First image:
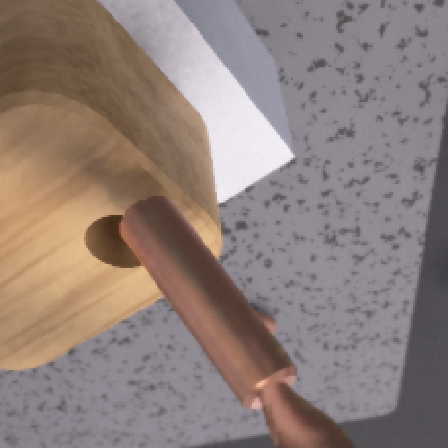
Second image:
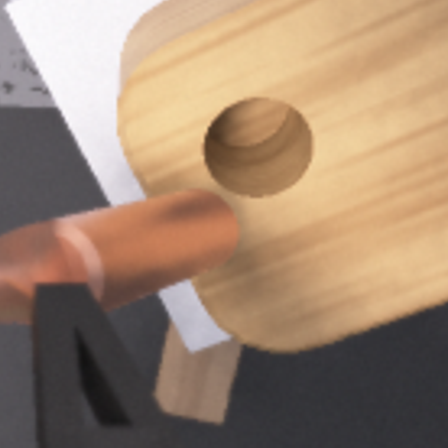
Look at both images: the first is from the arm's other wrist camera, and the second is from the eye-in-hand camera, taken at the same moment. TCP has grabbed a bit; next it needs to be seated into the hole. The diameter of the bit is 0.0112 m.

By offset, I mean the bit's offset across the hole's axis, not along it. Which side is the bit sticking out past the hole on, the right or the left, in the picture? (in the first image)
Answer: right
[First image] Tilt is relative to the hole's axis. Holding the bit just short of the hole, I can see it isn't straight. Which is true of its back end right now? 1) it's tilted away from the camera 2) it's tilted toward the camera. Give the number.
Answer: 1
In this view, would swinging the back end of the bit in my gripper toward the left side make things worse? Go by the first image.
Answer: No
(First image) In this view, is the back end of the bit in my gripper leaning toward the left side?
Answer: No
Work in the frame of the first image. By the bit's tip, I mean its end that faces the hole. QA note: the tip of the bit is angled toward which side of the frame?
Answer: Left
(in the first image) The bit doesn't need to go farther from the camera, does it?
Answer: Yes, it does.
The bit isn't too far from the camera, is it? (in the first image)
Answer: No, it isn't.
